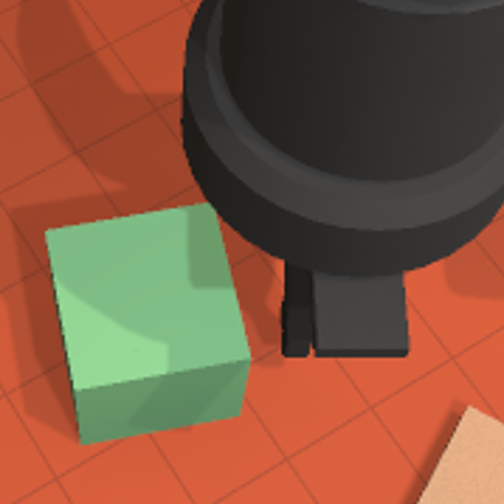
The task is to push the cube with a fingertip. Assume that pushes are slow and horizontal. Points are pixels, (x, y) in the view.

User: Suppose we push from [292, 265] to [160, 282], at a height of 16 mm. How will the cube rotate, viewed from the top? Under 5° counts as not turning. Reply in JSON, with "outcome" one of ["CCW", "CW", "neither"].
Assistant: {"outcome": "CCW"}

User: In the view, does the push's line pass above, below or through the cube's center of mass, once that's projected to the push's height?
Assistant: Above it

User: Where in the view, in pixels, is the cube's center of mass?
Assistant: [145, 326]

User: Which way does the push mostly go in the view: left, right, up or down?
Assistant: left
